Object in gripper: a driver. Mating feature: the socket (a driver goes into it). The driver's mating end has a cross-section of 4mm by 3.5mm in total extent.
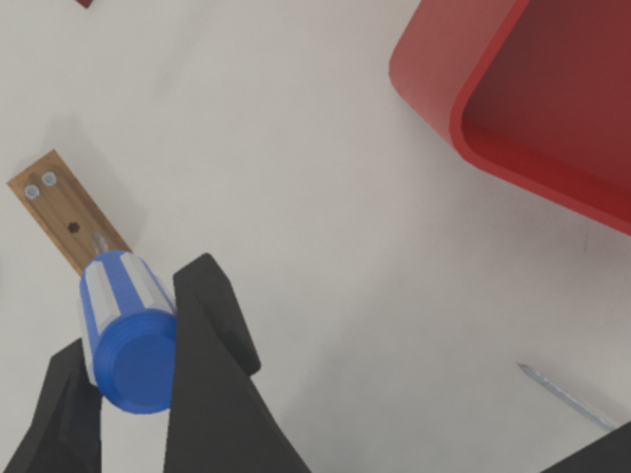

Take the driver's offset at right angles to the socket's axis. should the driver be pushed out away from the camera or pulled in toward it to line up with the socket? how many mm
pushed out away from the camera, 4.8 mm
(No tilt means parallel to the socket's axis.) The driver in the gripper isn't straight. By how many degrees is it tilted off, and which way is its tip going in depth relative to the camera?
8°, tip away from the camera
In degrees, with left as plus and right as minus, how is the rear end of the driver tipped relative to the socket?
-6°
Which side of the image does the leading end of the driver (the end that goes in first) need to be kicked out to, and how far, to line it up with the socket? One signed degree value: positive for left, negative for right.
-6°
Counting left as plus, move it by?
8.8 mm
